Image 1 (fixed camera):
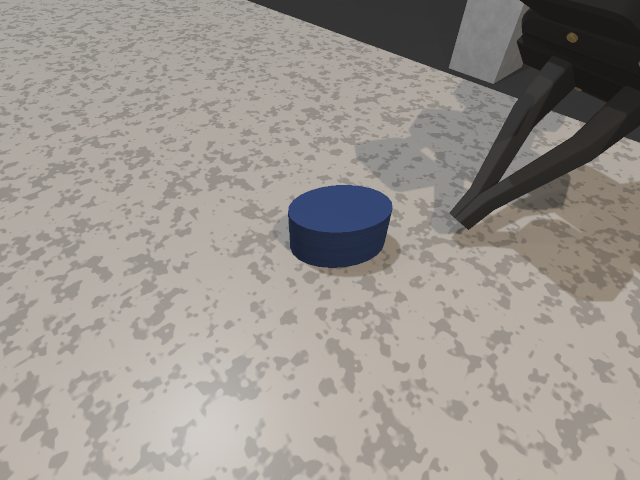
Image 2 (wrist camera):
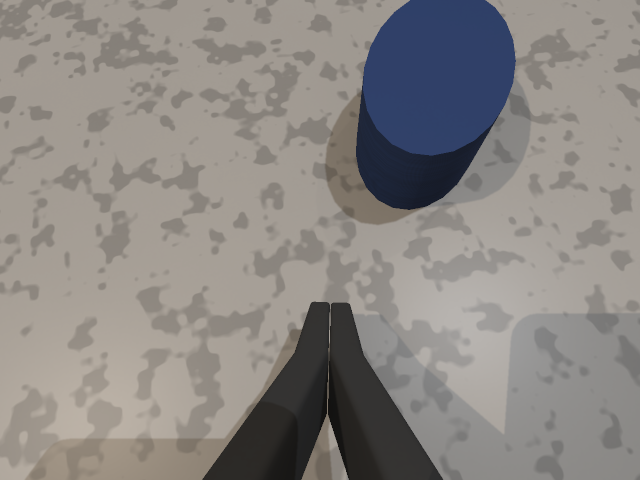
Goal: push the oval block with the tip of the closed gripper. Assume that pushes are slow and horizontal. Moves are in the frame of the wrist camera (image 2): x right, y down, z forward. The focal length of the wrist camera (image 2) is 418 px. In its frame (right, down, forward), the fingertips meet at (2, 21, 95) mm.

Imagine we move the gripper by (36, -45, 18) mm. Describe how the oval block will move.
It slides, and turns counterclockwise by about 20° (seen from above).
